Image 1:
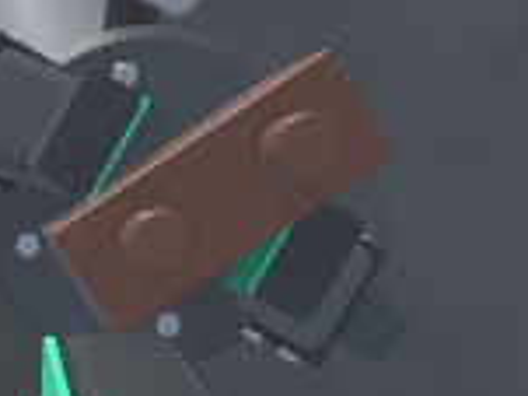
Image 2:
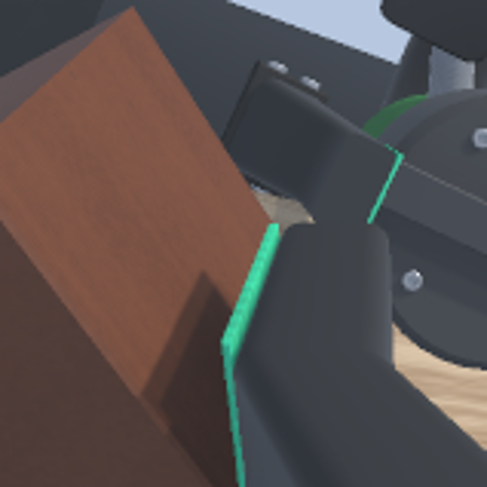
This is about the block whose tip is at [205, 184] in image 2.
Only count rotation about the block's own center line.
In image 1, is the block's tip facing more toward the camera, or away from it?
toward

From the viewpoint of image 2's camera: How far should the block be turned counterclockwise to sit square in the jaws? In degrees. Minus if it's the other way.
-27

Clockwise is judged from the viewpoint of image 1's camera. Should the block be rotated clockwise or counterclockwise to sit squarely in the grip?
counterclockwise

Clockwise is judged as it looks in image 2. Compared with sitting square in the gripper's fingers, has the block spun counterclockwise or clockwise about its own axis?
counterclockwise

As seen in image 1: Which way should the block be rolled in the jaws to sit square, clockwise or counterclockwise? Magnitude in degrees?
27° counterclockwise
